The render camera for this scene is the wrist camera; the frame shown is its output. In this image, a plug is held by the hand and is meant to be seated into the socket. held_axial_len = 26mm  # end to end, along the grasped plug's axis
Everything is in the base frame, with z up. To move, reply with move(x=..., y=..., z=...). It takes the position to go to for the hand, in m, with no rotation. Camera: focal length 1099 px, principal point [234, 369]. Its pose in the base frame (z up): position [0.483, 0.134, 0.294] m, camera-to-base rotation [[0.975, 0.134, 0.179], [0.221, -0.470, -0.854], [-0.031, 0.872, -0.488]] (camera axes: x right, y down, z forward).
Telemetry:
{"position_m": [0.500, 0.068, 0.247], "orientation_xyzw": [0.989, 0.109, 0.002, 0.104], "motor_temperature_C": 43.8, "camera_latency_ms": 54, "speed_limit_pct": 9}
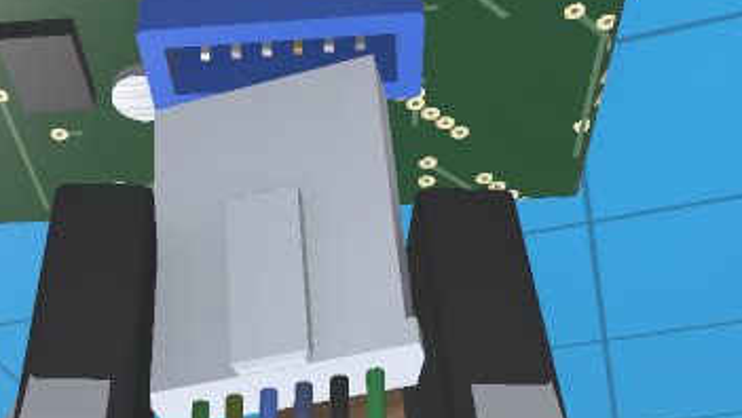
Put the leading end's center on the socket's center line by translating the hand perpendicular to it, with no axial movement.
move(x=0.500, y=0.070, z=0.247)
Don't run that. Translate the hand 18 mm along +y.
move(x=0.500, y=0.086, z=0.247)
